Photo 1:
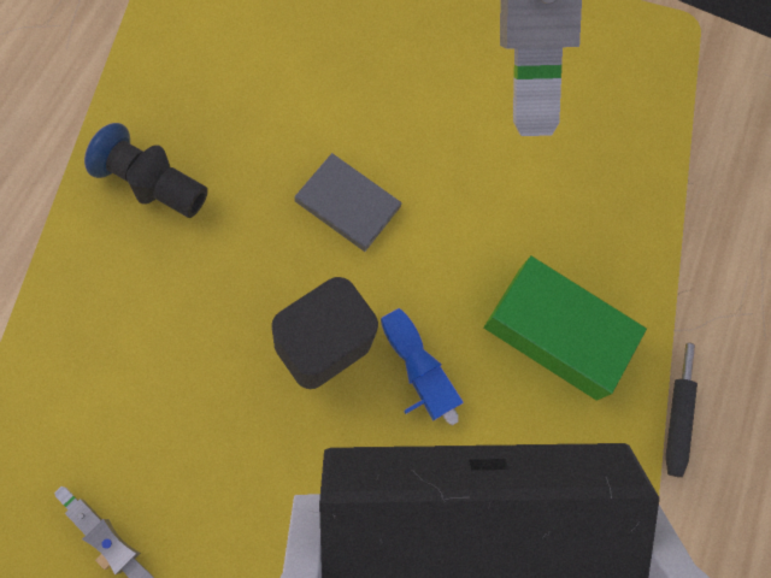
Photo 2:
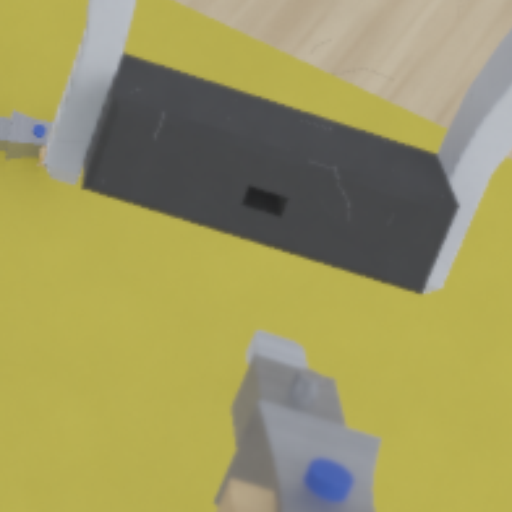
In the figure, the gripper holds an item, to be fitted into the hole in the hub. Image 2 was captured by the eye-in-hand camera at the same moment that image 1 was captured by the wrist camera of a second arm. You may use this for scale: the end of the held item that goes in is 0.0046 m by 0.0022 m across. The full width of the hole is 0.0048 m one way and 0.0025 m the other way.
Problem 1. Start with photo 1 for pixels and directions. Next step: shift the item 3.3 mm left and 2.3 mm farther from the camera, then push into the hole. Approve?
Yes. It's already straight, so go ahead.
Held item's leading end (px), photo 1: (535, 134)
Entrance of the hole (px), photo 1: (488, 464)
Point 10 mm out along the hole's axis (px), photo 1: (492, 395)
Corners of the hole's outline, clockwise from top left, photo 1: (468, 459), (505, 458), (508, 469), (471, 470)
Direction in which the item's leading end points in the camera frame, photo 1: [0.03, 0.94, 0.34]
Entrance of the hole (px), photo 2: (265, 201)
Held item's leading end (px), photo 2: (273, 343)
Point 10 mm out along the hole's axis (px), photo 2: (270, 235)
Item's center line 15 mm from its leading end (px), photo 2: (289, 428)
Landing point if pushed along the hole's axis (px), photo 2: (250, 172)
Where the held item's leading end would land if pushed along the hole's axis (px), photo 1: (513, 476)
